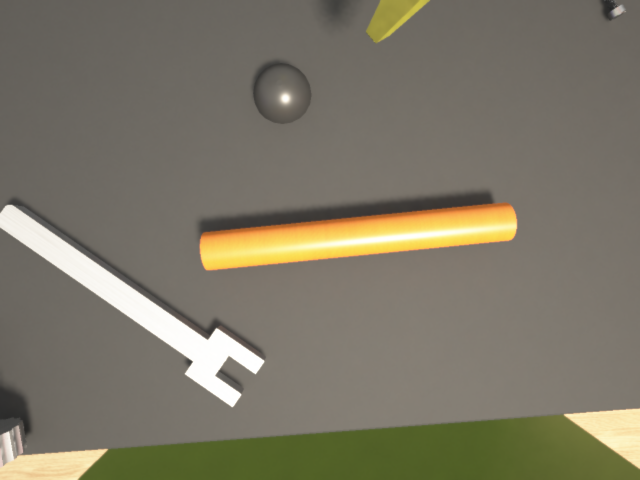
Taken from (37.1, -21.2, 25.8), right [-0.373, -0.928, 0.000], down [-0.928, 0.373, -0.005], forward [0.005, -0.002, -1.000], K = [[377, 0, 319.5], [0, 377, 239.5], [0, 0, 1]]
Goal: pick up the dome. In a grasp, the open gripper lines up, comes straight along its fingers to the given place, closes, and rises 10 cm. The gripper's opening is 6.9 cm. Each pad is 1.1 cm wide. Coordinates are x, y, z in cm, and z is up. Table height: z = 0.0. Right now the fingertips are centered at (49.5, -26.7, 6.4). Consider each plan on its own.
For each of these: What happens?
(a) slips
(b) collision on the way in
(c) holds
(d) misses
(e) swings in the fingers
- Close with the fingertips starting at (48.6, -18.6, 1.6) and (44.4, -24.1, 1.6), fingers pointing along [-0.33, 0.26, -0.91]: a
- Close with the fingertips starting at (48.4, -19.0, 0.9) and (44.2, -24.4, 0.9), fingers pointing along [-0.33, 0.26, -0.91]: a
